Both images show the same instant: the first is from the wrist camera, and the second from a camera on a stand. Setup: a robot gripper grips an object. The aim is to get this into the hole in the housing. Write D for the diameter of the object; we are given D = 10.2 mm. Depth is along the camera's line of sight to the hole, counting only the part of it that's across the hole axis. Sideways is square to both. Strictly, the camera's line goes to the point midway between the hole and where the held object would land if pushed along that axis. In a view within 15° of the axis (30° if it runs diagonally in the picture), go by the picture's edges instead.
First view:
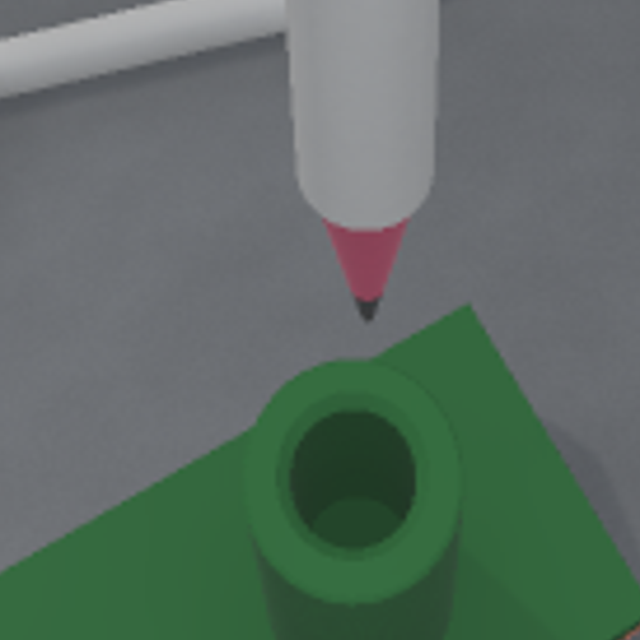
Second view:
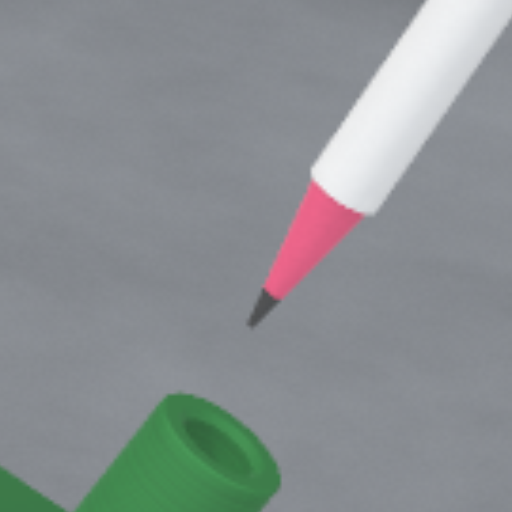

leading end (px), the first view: [367, 316]
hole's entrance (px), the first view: [353, 472]
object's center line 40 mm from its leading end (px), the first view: [362, 26]
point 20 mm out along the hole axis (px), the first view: [348, 384]
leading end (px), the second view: [250, 325]
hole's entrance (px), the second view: [222, 441]
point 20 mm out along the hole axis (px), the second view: [309, 333]
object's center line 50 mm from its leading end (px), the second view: [456, 27]
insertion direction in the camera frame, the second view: [-0.52, 0.74, 0.42]
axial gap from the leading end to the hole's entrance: 14.2 mm
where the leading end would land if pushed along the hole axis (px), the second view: [189, 401]
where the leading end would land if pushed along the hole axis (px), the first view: [369, 381]

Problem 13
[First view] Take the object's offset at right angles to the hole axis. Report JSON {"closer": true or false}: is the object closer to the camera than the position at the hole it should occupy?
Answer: {"closer": false}

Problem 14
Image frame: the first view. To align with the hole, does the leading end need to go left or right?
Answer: left

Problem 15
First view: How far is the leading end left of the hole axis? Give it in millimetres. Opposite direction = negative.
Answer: -1.8

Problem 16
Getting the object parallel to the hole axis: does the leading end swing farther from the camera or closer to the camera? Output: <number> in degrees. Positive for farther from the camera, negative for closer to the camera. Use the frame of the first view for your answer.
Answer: 4

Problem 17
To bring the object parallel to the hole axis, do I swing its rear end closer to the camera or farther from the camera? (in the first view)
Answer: closer

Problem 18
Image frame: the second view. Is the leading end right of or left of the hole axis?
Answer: left

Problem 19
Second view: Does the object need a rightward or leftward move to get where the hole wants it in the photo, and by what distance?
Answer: Rightward, 6.7 mm
